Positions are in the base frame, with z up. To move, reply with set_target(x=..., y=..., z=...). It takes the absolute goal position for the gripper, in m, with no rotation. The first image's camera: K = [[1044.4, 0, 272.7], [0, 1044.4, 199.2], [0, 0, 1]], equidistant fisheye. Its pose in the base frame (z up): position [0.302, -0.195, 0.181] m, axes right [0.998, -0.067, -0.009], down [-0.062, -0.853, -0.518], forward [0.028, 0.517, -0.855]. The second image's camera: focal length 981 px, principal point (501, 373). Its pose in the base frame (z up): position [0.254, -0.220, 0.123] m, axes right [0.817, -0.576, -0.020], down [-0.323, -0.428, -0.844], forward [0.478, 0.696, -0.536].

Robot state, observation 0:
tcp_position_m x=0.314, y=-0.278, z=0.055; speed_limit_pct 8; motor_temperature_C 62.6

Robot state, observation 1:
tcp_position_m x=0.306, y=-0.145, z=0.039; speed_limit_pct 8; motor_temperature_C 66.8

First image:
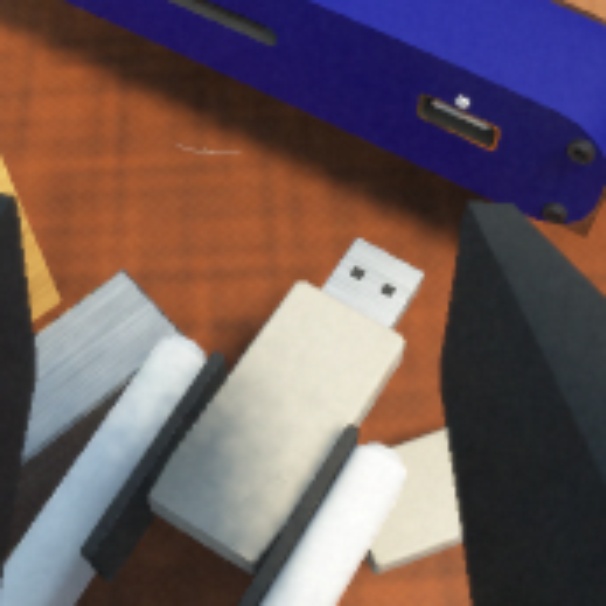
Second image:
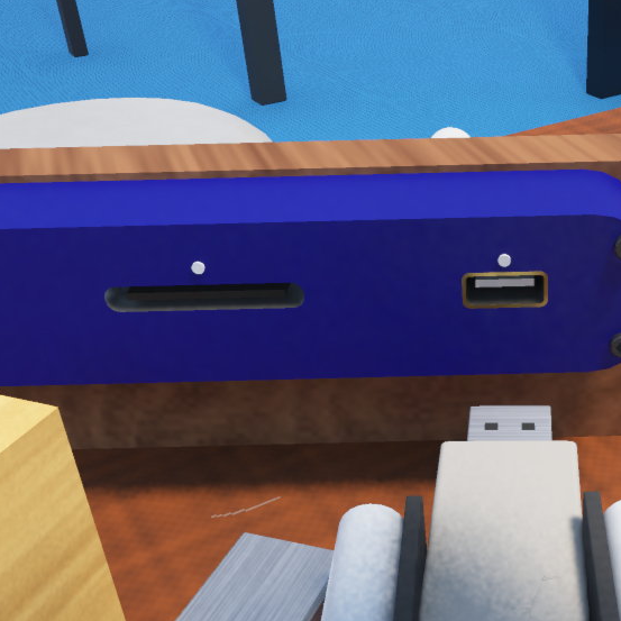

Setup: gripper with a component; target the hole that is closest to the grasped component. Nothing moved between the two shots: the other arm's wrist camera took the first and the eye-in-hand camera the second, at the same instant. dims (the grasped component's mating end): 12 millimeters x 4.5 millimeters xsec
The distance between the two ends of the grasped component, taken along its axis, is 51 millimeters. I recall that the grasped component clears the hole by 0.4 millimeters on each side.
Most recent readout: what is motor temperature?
66.8 C

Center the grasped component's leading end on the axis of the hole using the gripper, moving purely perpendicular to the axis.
set_target(x=0.306, y=-0.145, z=0.049)
